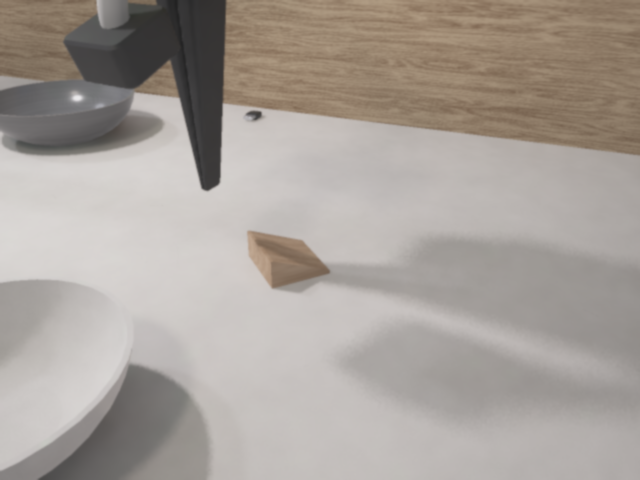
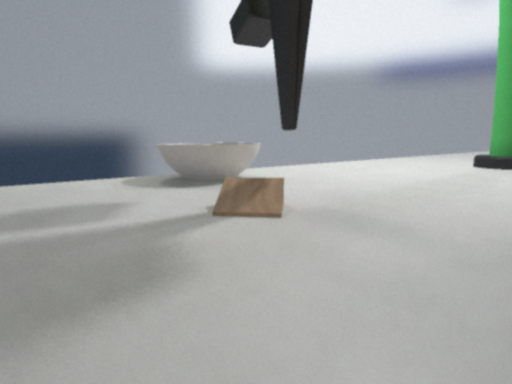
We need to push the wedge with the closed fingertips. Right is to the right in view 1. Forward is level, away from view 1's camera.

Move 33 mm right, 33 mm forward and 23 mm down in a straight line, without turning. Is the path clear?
Yes
